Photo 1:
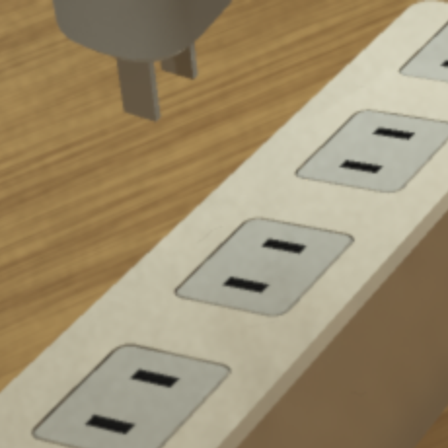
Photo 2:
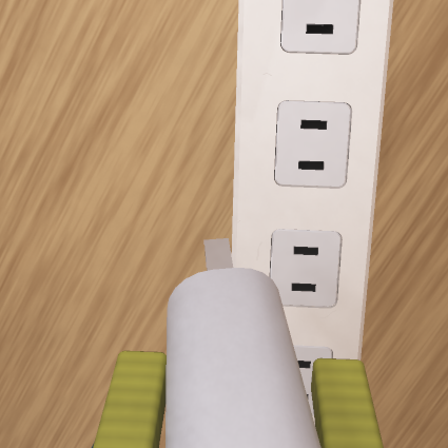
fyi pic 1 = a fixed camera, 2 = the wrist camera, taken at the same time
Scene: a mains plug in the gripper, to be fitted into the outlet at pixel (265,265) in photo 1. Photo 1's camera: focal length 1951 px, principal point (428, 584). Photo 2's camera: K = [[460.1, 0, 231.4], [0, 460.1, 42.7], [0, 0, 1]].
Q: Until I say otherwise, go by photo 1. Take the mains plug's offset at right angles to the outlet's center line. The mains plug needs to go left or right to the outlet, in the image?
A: Right
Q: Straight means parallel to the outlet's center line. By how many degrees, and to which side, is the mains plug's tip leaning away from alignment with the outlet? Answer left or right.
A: 3.2 degrees, left
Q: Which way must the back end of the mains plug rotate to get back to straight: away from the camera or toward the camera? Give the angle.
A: Away from the camera, 11.2°
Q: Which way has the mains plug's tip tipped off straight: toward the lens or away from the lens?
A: Away from the lens, by 11.2°.
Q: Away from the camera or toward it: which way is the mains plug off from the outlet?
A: away
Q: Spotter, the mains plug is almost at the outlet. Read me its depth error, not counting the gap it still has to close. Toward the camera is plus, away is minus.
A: -28.4 mm
